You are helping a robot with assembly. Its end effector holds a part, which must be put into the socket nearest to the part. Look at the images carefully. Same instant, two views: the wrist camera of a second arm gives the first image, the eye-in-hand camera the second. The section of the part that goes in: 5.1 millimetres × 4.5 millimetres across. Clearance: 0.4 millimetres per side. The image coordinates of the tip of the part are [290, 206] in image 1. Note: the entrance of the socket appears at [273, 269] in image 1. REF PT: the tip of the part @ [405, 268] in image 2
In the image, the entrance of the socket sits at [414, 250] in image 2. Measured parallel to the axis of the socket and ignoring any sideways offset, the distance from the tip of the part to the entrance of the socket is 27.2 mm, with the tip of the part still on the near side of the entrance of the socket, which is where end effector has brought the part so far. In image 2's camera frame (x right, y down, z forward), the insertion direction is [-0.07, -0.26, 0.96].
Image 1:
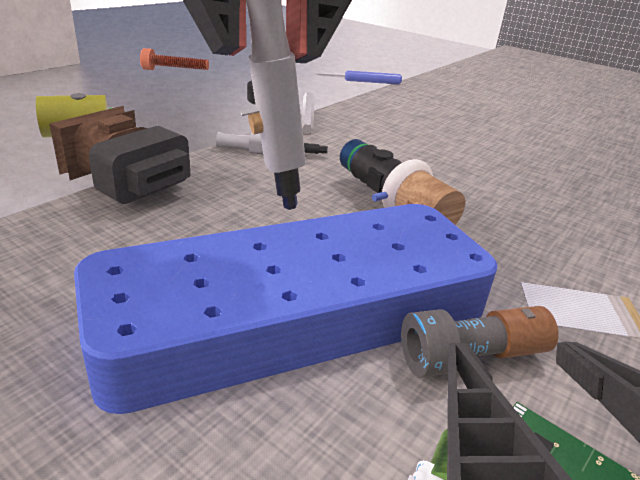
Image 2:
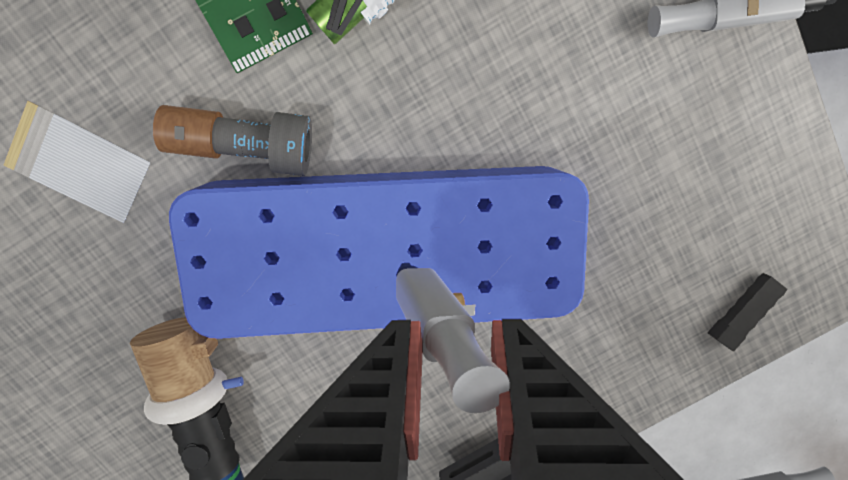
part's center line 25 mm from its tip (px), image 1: [282, 139]
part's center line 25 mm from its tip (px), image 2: [422, 296]
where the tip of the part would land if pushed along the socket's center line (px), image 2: [402, 246]
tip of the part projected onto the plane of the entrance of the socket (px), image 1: [287, 270]

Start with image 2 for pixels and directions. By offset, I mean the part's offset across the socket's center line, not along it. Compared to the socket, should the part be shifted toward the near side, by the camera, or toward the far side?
Toward the far side, 2.4 mm.

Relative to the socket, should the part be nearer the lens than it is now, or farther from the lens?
Farther

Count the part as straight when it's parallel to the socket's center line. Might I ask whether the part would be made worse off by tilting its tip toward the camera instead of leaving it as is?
Yes

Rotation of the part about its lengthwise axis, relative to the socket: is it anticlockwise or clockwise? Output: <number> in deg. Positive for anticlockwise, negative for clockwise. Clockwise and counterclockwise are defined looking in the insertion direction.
-4

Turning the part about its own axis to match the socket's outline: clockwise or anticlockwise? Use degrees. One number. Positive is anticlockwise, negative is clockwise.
4

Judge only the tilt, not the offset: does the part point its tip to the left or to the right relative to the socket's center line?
left

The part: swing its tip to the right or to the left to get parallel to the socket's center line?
right

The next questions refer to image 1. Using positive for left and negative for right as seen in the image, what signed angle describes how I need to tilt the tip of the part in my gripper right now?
9°

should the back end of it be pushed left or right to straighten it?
right

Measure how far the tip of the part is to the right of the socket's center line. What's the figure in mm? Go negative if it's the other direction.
5.0

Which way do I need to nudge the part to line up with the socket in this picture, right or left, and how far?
Left, 5.0 mm
